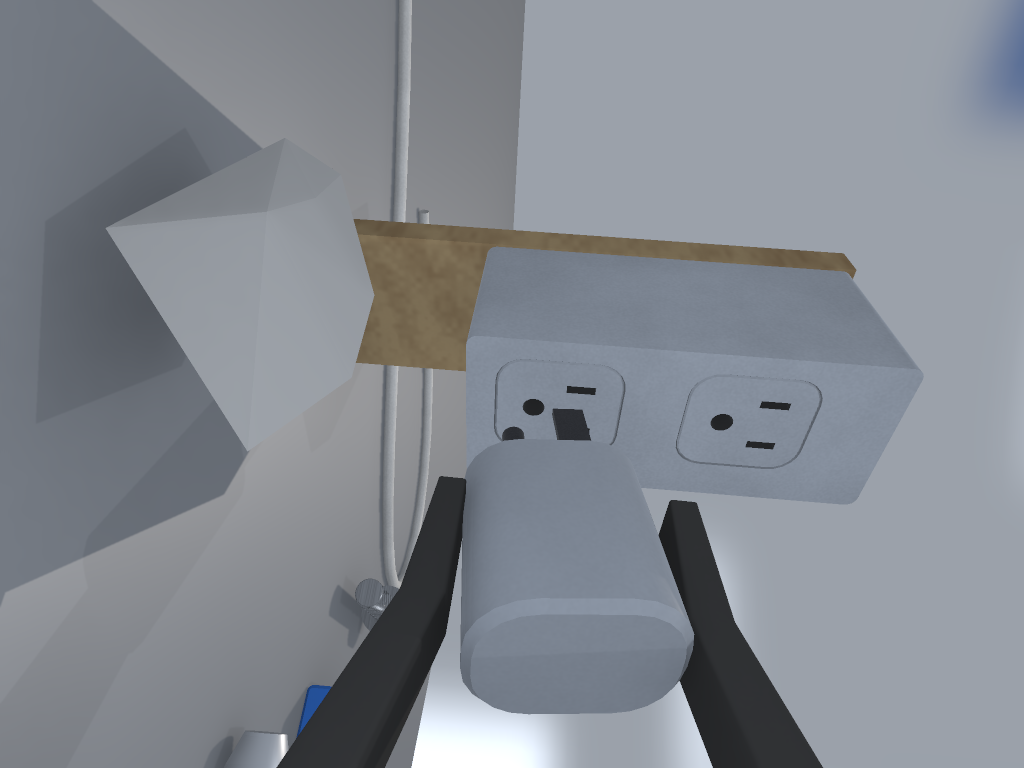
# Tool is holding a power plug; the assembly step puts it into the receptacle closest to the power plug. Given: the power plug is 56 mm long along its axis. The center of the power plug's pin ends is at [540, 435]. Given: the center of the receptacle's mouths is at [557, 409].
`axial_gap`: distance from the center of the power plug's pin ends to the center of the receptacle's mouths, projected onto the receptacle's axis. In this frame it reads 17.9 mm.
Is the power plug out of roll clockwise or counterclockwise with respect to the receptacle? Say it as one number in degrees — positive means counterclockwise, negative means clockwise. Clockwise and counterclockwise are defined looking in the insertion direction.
-2
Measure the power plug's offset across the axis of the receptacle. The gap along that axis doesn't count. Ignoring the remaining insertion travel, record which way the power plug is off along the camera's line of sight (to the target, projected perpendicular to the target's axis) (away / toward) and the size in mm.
Toward, 7 mm
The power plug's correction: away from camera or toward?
Away from the camera.
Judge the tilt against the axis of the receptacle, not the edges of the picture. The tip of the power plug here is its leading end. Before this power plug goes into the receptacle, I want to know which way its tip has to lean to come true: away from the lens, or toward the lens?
Toward the lens
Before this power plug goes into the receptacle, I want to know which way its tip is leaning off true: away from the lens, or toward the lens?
Away from the lens
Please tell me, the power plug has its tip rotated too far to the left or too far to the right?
Too far to the left.
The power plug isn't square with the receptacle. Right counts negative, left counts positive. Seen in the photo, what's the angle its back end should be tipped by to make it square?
7°
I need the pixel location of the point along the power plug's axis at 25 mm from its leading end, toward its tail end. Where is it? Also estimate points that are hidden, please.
[553, 513]
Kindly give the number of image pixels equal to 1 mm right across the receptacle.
4.1
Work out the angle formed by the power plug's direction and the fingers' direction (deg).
10
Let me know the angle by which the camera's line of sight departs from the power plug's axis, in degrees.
35
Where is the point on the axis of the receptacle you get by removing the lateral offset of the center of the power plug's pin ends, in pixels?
[556, 460]
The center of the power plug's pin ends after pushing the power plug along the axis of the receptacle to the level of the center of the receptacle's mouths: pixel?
[543, 384]
